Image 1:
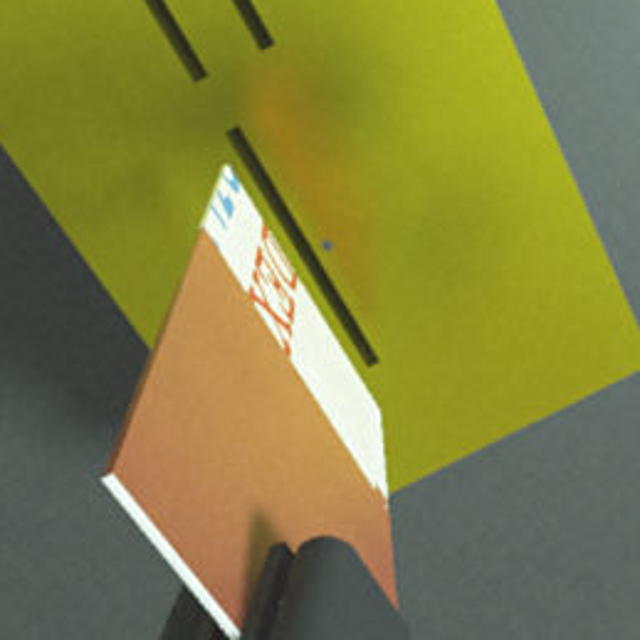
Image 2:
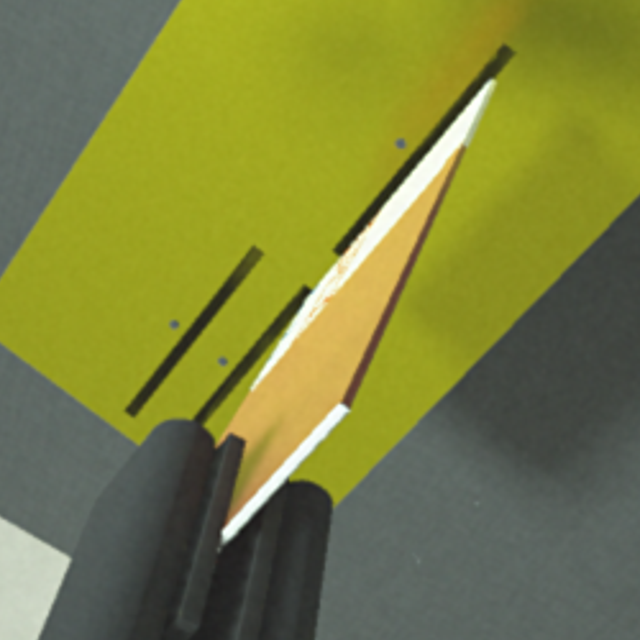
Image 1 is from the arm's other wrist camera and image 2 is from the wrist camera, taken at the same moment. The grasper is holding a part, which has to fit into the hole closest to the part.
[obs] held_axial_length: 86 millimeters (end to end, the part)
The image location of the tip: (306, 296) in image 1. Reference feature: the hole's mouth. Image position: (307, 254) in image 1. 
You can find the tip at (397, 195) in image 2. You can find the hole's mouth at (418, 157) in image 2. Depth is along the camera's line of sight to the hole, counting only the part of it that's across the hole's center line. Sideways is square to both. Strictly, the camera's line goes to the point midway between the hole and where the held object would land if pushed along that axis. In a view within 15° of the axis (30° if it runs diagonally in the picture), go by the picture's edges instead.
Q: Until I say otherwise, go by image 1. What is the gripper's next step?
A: It's lined up and straight, so push it straight in.
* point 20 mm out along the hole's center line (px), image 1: (304, 297)
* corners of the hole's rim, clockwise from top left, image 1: (224, 132), (238, 125), (380, 361), (367, 368)
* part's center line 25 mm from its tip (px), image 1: (302, 365)
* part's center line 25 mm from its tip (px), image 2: (358, 264)
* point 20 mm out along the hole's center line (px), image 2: (394, 200)
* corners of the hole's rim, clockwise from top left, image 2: (503, 42), (516, 52), (342, 259), (331, 250)
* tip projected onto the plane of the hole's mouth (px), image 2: (420, 155)
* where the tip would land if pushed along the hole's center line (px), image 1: (308, 256)
